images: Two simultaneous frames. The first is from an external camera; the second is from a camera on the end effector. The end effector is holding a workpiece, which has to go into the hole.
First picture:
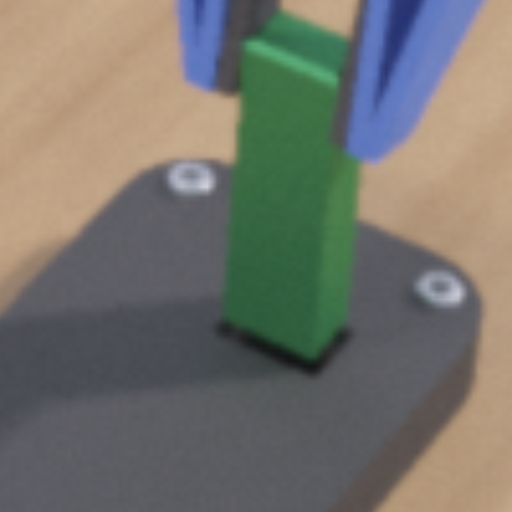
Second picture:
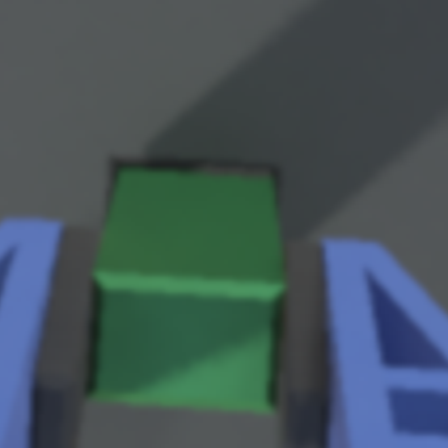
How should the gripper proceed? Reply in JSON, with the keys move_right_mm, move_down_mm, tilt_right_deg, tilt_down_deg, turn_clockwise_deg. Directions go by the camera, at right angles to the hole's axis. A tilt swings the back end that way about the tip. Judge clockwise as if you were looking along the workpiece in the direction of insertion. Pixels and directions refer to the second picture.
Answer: {"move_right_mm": -0.2, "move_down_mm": 0.1, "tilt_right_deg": 0, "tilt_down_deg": 0, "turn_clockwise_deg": 0}
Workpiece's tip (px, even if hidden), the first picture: (283, 323)
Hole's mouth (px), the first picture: (284, 331)
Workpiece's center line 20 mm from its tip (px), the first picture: (297, 167)
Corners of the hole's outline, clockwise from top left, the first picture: (255, 289), (351, 332), (314, 375), (217, 330)
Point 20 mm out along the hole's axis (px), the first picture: (299, 175)
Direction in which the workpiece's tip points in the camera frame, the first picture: [0.01, 0.81, 0.59]
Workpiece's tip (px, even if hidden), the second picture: (193, 222)
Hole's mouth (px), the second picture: (191, 220)
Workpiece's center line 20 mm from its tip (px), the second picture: (189, 284)
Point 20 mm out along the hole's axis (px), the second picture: (186, 283)
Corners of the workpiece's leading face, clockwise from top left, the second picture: (130, 177), (261, 186), (256, 266), (124, 258)
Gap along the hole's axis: 1.1 mm
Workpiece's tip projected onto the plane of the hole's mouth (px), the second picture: (193, 219)
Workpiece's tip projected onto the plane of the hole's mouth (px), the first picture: (282, 331)
